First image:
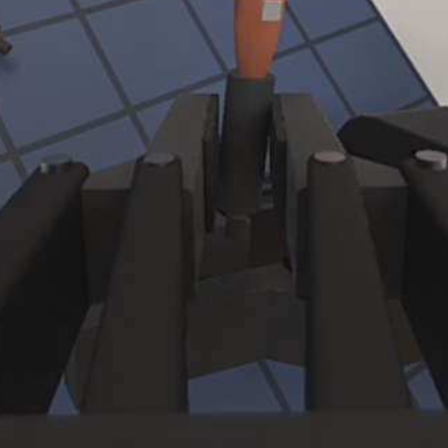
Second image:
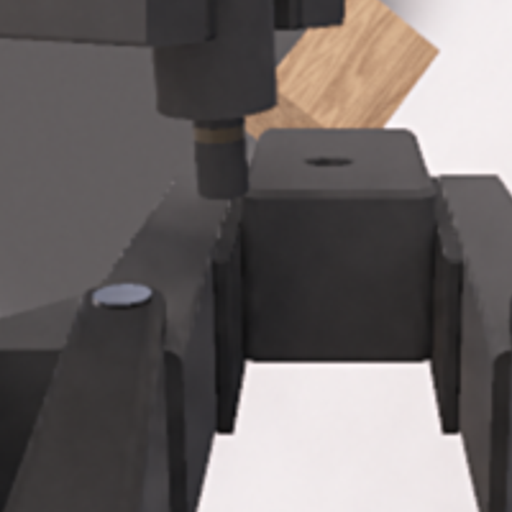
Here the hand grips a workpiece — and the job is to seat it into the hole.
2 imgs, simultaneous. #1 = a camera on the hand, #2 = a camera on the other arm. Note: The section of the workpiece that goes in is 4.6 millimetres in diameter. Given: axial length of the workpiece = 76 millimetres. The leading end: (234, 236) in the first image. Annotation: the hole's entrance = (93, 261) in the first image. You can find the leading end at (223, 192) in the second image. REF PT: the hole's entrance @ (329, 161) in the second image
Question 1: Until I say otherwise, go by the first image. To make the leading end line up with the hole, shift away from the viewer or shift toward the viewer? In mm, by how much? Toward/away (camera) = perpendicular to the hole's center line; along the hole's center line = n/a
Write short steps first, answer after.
The first image: leading end at (234, 236), hole at (93, 261)
The second image: leading end at (223, 192), hole at (329, 161)
Let g be the gap along the axis, d the offset away from the first image's camera, and s the offset to the right in the first image
s ≈ 31.5 mm
In the first image it looks 2.7 mm out along the axis: 0.89 g + 0.46 d - 0.05 s = 2.7
In the second image it looks -9.4 mm across the axis (right is positive): 0.92 d - 0.38 s = -9.4
Solving: g = 3.4 mm, d = 2.8 mm
Answer: Toward, 2.8 mm

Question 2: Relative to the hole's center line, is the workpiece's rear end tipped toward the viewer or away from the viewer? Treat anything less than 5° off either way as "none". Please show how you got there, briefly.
Leading end at (234, 236)
50 mm back along its center line: (257, 20)
If it were straight, that would be at (239, 19)
The difference has a component of 0.4 px toward the viewer
At about 0.86 px/mm, that's 0.4 / 0.86 = 0.5 mm
Its rear end leans asin(0.5 / 50) = 1° that way, so its leading end points away from the viewer
Answer: none

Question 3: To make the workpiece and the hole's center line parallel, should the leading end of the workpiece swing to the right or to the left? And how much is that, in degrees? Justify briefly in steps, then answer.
Leading end at (234, 236)
50 mm back along its center line: (257, 20)
If it were straight, that would be at (239, 19)
The difference has a component of 17.8 px to the right
At about 4.69 px/mm, that's 17.8 / 4.69 = 3.8 mm
Its rear end leans asin(3.8 / 50) = 4° that way, so its leading end points to the left
Answer: Right, 4°

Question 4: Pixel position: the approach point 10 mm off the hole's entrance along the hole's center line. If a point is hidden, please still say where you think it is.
(91, 219)

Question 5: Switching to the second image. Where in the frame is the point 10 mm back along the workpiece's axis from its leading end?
(216, 82)

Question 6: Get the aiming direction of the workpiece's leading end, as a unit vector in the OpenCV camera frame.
[0.04, 0.96, 0.28]

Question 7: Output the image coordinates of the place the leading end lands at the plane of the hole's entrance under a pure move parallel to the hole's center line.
(224, 230)

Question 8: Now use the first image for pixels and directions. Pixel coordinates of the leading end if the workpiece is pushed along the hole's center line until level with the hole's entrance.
(234, 249)

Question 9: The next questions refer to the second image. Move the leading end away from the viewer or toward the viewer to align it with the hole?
Away
